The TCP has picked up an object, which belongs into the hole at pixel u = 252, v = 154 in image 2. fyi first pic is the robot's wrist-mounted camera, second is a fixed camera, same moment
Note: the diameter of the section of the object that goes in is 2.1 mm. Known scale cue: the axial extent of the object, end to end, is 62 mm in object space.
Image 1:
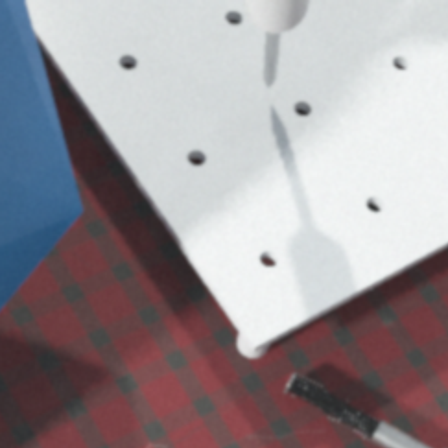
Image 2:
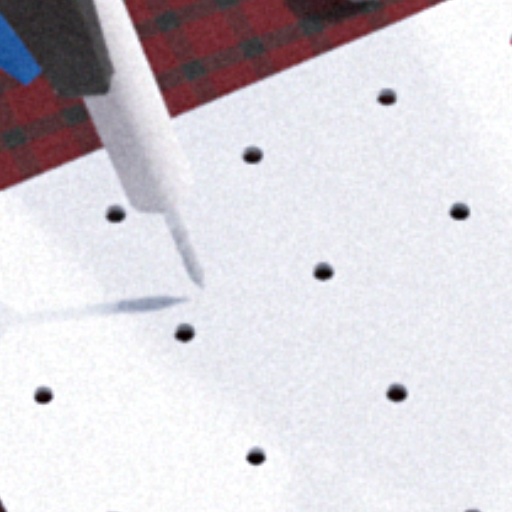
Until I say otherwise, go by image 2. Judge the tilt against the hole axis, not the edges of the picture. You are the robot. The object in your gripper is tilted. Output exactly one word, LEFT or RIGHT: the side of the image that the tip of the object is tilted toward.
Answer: RIGHT

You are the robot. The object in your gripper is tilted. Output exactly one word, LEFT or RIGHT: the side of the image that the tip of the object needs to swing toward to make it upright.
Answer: LEFT

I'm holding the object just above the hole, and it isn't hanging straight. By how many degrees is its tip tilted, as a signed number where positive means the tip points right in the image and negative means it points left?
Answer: 14°

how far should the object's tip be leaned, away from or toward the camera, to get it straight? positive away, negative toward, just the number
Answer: +8°

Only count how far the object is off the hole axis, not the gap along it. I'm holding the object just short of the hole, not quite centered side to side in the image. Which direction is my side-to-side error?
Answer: Leftward.

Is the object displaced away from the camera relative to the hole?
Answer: No
